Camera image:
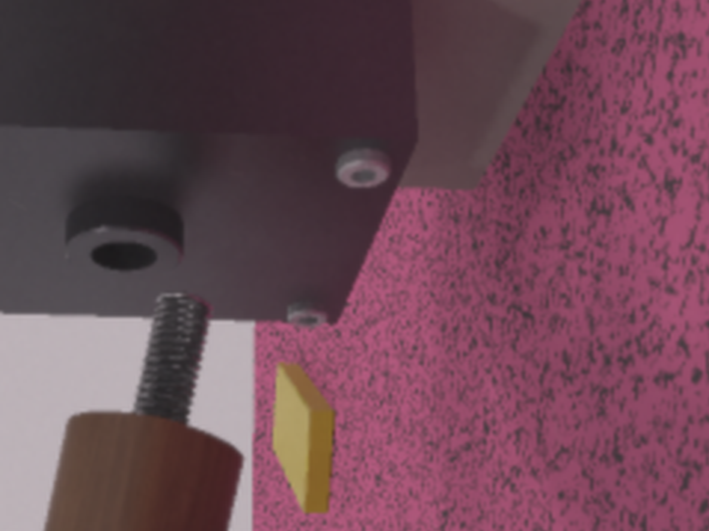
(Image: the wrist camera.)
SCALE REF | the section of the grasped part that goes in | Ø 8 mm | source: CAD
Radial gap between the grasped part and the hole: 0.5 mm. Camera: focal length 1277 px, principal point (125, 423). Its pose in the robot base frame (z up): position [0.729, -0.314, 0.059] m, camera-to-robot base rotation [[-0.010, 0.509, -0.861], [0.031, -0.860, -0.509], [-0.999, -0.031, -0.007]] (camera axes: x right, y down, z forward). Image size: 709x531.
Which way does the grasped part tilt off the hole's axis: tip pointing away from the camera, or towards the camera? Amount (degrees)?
towards, 2.1°
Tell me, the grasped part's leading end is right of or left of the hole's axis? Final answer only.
right
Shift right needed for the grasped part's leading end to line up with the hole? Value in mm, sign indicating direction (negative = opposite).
-8.5
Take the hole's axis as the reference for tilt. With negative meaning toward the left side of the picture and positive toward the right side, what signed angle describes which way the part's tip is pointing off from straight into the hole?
+10.7°
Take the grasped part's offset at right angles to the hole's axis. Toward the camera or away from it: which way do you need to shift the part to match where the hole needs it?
Toward
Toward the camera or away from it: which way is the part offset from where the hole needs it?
Away
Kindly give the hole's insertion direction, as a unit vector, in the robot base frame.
[-0.76, 0.65, 0.00]
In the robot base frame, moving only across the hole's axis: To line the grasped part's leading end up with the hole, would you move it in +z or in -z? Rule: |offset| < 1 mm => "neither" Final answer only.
+z
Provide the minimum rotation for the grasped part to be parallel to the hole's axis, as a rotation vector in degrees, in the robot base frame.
[7, 8, 2]
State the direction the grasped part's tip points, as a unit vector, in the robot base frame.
[-0.72, 0.67, -0.18]
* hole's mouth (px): (123, 256)
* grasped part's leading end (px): (185, 303)
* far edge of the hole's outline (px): (124, 270)
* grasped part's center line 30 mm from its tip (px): (139, 514)
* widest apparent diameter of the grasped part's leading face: 56 px
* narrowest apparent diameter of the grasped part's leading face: 21 px
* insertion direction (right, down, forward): [0.03, -0.95, 0.32]
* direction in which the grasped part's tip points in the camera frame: [0.21, -0.94, 0.28]
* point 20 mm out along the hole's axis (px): (119, 396)
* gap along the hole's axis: 5.0 mm
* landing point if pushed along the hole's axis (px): (185, 269)
